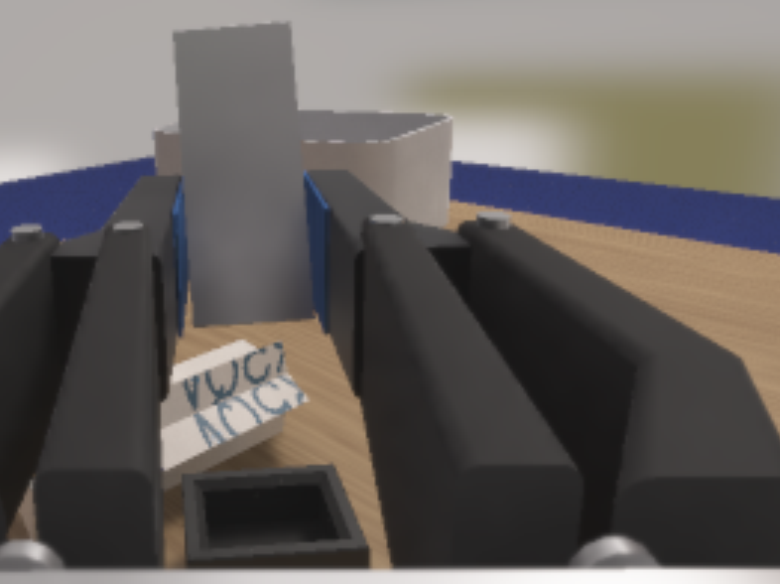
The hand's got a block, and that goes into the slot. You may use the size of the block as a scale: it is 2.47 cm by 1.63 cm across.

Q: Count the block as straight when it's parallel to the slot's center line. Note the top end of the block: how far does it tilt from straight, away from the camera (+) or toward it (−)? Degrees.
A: 19°
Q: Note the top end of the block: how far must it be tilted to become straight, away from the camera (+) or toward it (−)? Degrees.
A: -19°
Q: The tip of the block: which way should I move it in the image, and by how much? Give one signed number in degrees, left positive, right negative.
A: 3°
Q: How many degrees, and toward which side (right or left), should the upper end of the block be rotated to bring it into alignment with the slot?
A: 3° to the right
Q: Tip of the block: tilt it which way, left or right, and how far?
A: 3° to the left
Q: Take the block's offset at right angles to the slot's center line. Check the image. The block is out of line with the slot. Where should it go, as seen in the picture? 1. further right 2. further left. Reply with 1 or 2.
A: 1
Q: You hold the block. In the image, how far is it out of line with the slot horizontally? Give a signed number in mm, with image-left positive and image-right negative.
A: +3 mm
